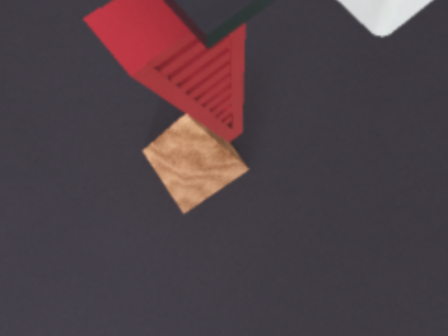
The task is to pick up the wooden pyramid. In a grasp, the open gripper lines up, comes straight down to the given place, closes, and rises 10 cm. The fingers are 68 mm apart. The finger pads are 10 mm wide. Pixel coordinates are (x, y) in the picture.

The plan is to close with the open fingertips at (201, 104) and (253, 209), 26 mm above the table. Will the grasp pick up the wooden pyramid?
Yes
